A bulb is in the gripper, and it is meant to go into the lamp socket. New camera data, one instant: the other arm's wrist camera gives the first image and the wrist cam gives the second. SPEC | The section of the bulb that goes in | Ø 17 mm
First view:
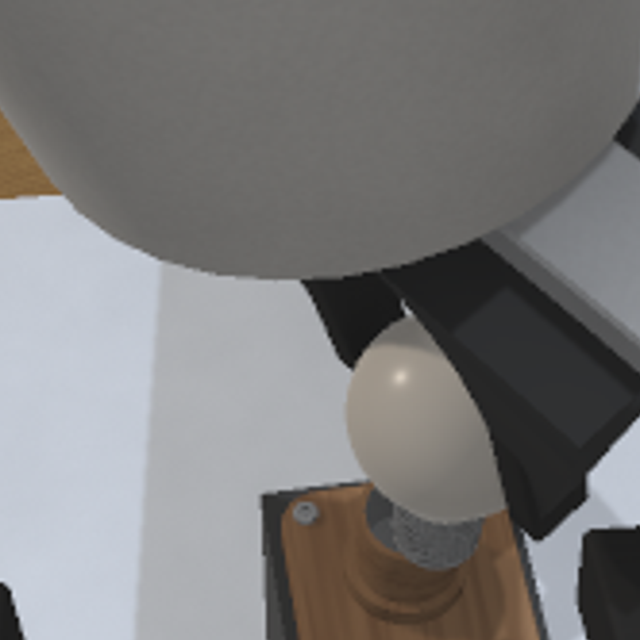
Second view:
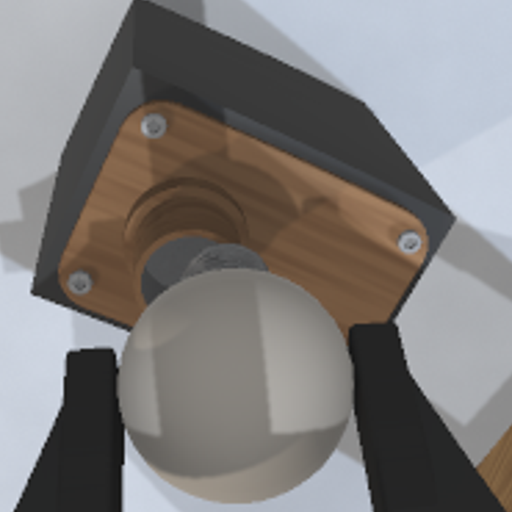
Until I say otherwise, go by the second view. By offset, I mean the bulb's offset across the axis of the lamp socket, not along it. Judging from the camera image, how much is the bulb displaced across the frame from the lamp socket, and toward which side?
6.3 mm toward the right

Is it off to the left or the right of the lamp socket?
right

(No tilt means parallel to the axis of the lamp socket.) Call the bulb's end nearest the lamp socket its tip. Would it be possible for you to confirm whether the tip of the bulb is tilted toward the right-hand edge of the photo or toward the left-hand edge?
It is tilted toward the right-hand edge.

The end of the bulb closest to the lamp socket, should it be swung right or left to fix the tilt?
It should be swung left.

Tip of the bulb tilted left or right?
Right
